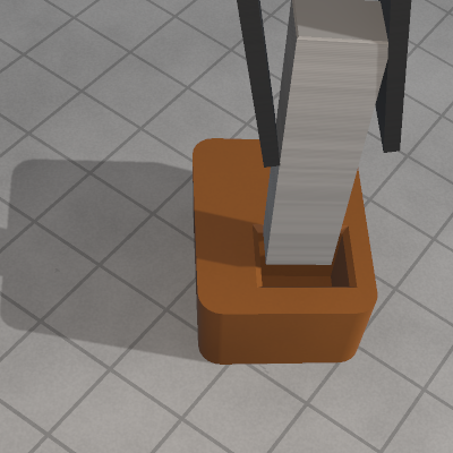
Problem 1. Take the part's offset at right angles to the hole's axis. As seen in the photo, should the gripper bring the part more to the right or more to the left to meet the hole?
It should bring it more to the right.
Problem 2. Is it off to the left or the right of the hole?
left
